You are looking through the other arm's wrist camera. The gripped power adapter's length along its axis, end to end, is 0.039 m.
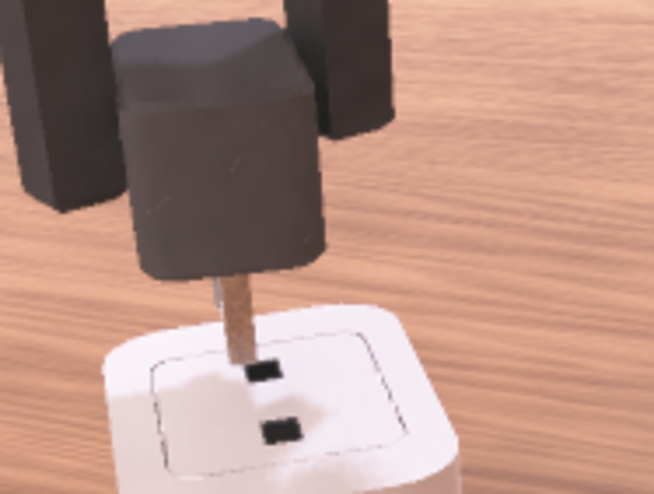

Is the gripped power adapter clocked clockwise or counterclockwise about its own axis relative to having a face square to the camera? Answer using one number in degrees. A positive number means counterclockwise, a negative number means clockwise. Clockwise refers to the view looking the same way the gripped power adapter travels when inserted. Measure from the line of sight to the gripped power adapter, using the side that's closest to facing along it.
+3
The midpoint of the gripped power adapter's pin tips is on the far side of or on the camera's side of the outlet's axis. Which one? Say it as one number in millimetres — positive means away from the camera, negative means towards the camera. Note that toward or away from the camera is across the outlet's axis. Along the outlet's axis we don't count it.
+5.2
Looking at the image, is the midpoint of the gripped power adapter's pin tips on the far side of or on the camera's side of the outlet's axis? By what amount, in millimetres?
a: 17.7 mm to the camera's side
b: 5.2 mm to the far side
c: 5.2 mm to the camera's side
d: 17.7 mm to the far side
b
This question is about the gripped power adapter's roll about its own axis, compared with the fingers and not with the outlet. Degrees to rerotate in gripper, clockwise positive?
-26°
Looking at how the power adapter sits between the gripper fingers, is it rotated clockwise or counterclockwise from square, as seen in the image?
Clockwise
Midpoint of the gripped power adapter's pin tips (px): (234, 329)
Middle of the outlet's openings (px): (271, 399)
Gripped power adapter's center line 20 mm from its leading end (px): (220, 195)
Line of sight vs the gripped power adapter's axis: 68°
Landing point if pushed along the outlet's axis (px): (243, 389)
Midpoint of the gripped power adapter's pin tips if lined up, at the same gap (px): (263, 339)
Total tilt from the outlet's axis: 2°
